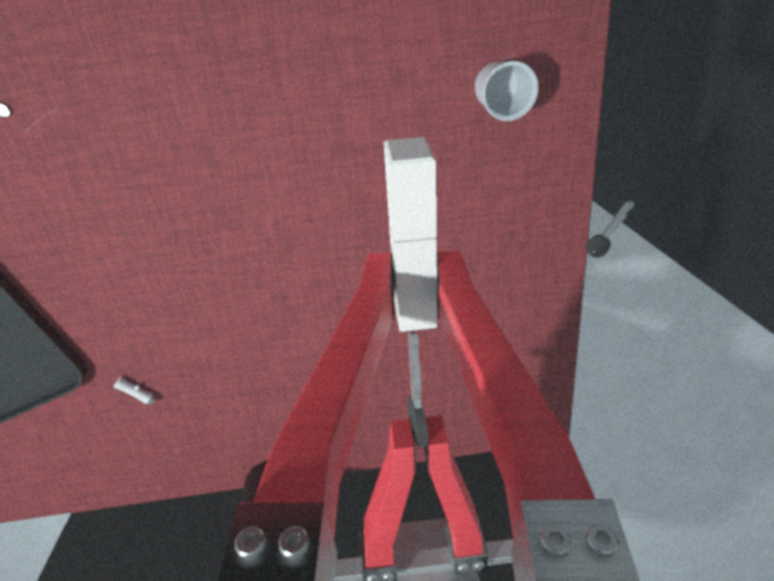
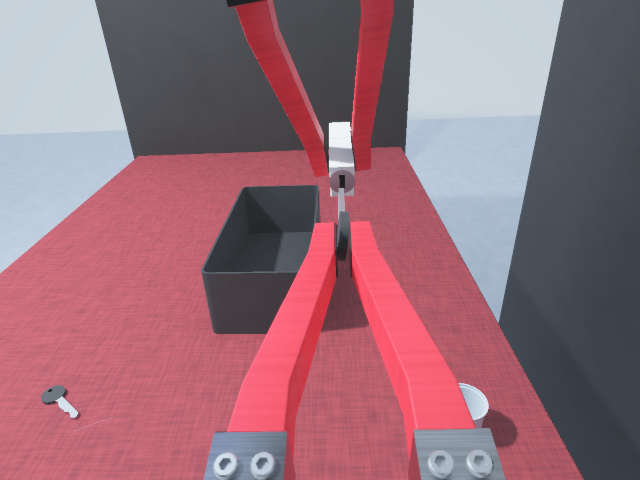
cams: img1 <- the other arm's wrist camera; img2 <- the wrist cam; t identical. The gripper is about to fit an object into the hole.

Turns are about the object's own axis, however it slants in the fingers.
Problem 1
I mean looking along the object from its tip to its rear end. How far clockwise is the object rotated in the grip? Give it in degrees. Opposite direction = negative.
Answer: -7
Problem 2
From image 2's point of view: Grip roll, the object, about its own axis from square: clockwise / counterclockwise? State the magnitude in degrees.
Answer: clockwise, 7 degrees
